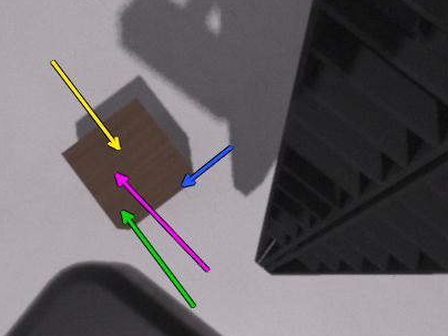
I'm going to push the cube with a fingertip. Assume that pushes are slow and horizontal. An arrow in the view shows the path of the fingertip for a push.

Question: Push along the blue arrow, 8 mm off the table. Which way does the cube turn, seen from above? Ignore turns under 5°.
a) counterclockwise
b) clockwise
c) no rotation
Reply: b
